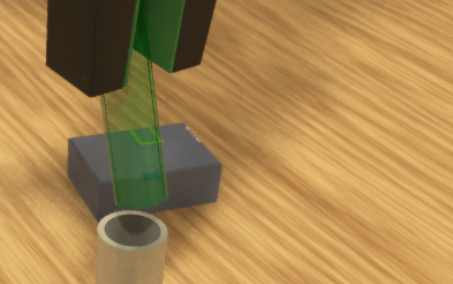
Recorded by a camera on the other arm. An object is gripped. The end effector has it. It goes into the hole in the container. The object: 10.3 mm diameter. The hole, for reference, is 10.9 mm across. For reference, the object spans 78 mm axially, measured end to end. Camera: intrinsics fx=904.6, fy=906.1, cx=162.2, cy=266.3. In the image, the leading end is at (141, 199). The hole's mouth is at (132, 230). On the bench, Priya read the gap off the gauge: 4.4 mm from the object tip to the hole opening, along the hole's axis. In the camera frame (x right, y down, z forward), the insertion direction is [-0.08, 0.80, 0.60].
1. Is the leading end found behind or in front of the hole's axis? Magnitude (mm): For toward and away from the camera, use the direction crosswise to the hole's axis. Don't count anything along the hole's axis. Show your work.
Leading end at (141, 199), hole at (132, 230)
Gap along the axis ≈ 4.4 mm
Pushed straight in, it lands at (140, 218)
Its miss has a component of 12.0 px away from the viewer
Scale that way ≈ 2.9 px/mm
Offset = 12.0 / 2.9 = 4.1 mm
So: 4.1 mm behind
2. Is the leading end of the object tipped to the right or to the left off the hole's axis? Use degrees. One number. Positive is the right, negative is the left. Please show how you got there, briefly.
Leading end at (141, 199)
10 mm back along its center line: (135, 149)
If it were straight, that would be at (145, 154)
The difference has a component of 10.7 px to the left
At about 5.34 px/mm, that's 10.7 / 5.34 = 2.0 mm
Its rear end leans asin(2.0 / 10) = 12° that way, so its leading end points to the right
So: 12
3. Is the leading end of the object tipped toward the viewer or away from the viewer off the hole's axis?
Toward
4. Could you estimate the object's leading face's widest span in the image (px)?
53
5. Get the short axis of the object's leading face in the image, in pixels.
17
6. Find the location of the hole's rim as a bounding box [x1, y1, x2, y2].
[104, 214, 160, 246]
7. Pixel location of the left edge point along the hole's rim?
(104, 227)
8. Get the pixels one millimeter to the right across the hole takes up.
5.2
